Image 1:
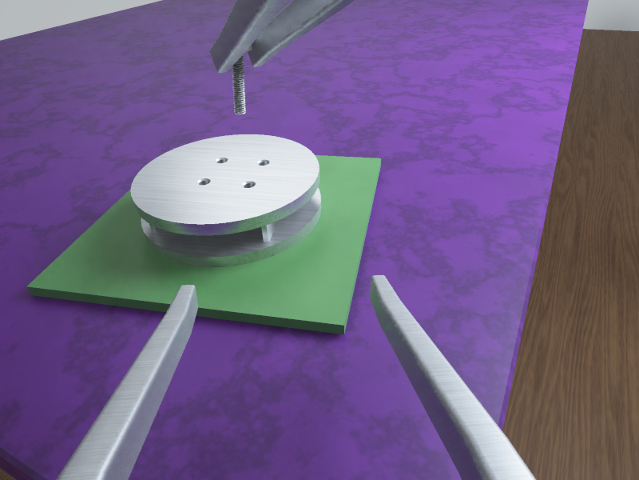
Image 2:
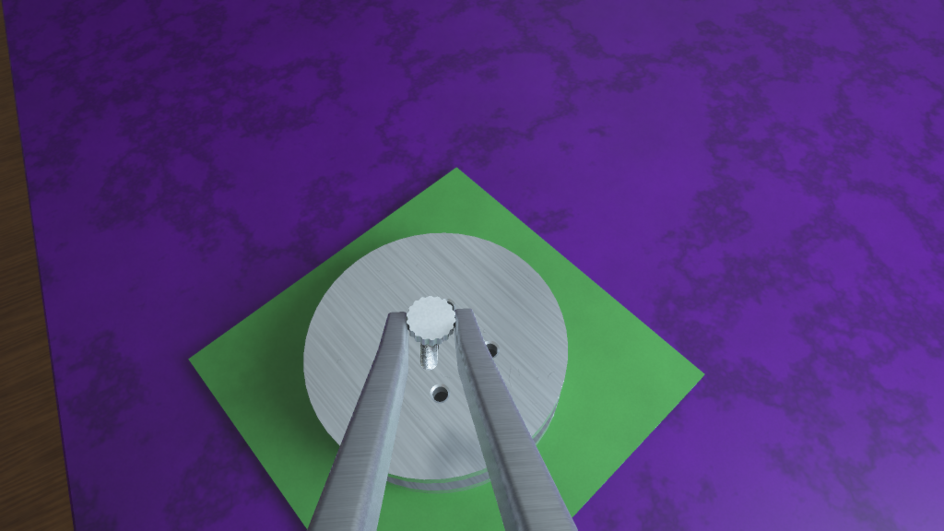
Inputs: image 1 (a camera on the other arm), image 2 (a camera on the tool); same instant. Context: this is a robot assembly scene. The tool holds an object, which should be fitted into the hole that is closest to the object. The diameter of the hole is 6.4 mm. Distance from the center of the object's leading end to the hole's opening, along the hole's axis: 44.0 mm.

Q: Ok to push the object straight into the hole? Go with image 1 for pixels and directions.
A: Not yet. Swing the object's back end 6.3° to the left and 2.8° nearer to the camera, pivoting on its tip. Move the object 1.6 mm to the left and 3.7 mm further from the camera. Then slide it straight in.
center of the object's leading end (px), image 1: [240, 112]
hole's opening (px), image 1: [248, 184]
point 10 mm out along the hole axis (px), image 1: [246, 169]
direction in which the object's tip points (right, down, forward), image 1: [-0.05, 0.84, 0.54]
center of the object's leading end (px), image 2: [428, 362]
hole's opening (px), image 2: [440, 393]
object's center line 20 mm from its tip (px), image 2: [430, 338]
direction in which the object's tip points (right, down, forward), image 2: [-0.09, 0.52, 0.85]
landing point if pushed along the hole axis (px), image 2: [439, 403]
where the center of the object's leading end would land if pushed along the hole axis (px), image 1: [251, 187]
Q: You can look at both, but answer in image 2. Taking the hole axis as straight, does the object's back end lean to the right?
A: yes
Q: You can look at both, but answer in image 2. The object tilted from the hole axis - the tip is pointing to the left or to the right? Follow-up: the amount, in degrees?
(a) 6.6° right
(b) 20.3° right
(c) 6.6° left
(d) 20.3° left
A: c
